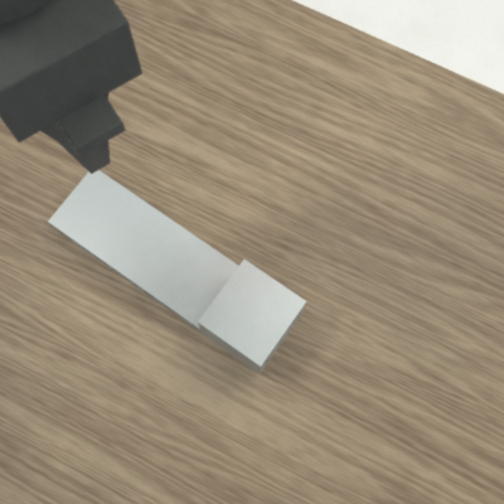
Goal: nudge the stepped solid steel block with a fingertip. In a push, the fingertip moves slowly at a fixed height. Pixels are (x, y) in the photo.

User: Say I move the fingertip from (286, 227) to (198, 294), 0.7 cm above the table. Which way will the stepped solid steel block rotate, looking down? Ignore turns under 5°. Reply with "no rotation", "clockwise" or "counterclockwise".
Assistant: clockwise
